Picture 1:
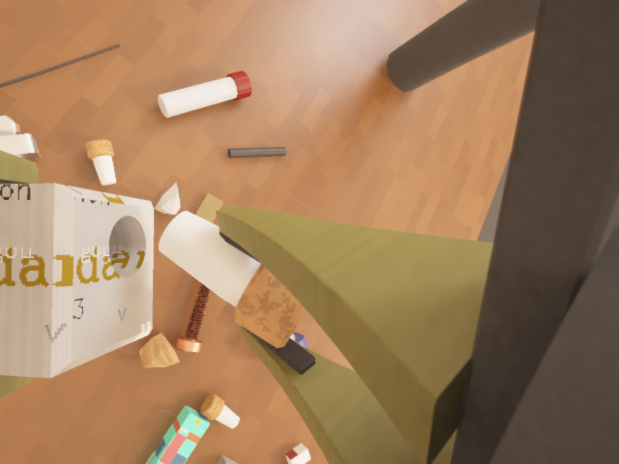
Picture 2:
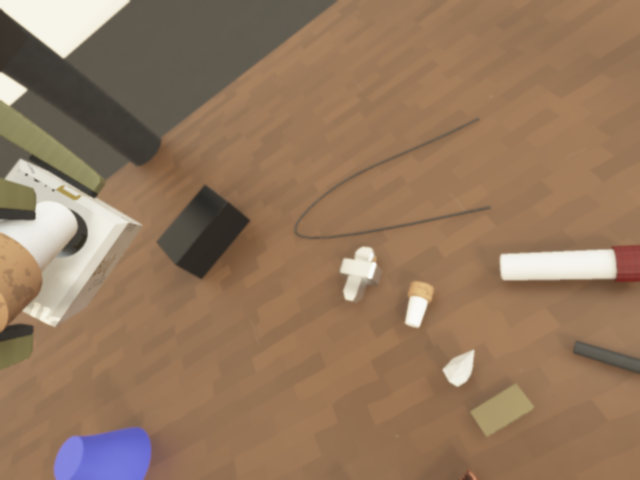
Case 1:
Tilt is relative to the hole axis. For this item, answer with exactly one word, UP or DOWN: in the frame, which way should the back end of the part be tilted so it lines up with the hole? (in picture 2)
UP
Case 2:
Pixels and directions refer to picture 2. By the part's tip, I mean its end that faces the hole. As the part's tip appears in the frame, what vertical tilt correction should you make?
Tip tilted down
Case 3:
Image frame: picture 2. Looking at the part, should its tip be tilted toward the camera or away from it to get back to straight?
away
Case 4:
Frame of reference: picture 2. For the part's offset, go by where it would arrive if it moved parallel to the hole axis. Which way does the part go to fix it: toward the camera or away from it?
Away from the camera, 1.9 mm.
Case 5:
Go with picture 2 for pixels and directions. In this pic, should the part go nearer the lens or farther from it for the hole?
Farther
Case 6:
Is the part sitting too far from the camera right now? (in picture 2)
No
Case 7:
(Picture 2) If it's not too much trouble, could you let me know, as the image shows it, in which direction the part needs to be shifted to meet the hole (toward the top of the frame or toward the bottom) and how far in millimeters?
Toward the bottom of the frame, 2.7 mm
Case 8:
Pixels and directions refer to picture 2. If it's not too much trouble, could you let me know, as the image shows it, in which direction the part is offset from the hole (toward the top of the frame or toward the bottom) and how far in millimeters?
Toward the top of the frame, 2.7 mm
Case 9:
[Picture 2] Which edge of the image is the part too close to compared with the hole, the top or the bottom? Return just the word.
top
